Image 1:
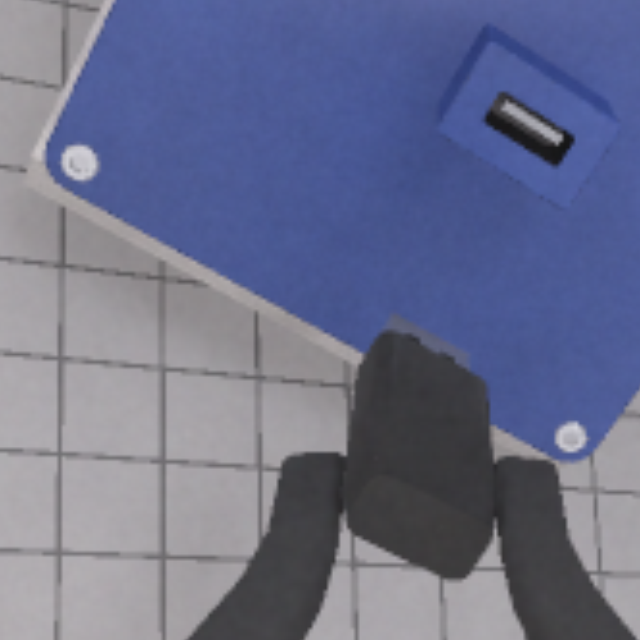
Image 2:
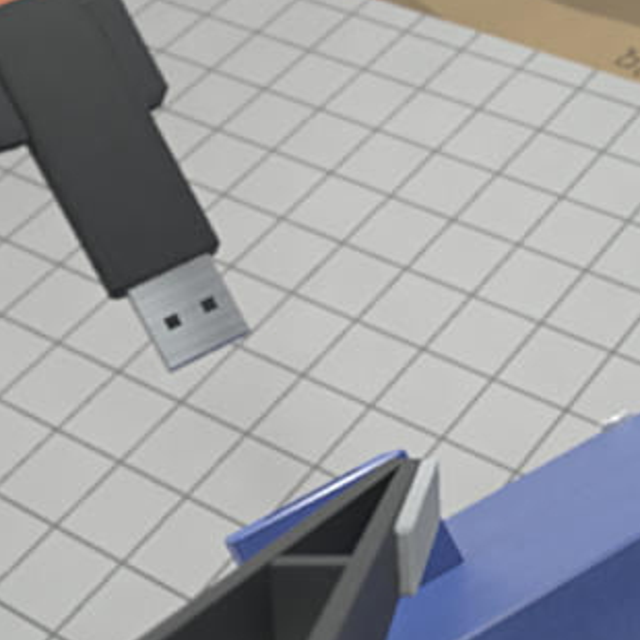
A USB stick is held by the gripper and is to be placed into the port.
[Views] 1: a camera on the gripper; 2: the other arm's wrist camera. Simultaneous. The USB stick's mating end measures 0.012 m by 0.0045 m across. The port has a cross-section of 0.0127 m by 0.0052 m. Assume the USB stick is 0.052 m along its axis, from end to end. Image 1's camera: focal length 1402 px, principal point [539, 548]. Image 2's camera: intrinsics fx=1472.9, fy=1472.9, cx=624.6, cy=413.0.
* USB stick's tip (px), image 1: [423, 346]
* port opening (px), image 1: [529, 129]
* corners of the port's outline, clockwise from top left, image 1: [501, 89], [576, 137], [556, 168], [481, 121]
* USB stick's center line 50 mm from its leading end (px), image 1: [419, 521]
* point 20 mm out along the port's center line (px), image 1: [538, 165]
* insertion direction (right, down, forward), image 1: [-0.07, -0.50, 0.87]
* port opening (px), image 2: [311, 493]
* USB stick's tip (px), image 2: [210, 352]
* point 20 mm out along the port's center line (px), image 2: [230, 344]
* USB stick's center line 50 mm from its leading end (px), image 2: [28, 19]
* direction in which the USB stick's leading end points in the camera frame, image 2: [0.46, 0.88, 0.09]
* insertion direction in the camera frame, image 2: [0.46, 0.88, 0.09]
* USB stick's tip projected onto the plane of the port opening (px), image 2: [288, 496]
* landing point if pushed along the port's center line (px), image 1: [424, 291]
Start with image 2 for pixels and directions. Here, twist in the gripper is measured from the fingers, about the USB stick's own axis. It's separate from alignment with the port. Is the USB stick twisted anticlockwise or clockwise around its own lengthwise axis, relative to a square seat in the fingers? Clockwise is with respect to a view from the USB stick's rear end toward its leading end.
clockwise
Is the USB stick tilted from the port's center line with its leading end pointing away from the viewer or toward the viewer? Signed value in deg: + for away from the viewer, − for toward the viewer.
0.0
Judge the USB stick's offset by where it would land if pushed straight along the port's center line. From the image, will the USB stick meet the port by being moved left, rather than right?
No
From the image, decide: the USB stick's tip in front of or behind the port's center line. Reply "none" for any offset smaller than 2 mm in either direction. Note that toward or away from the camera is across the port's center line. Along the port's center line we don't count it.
behind
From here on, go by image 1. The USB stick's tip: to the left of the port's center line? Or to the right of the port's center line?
left
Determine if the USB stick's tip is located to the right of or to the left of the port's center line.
left
